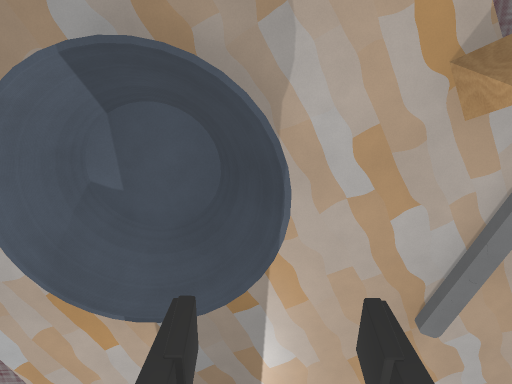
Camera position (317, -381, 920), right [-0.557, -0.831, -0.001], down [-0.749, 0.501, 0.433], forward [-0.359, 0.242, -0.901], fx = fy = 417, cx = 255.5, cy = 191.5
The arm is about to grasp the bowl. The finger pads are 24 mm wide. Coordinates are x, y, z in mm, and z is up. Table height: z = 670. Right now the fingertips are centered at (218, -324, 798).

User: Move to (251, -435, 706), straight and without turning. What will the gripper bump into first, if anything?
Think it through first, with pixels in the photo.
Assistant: Path of the gripper's tip: (278, 323) to (424, 48)
Height above the table: 128 mm to 36 mm
Nothing is in the way.
Answer: Nothing

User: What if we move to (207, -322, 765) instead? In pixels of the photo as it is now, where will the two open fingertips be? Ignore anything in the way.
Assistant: (215, 288) and (349, 290)

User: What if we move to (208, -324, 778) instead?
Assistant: (216, 304) and (359, 306)
